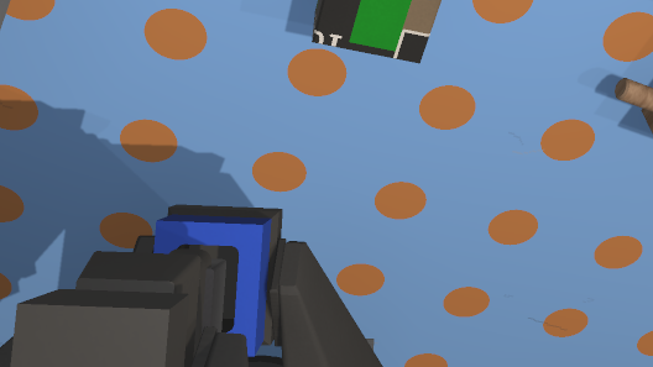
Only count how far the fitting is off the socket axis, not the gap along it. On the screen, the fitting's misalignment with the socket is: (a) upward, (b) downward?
(b) downward
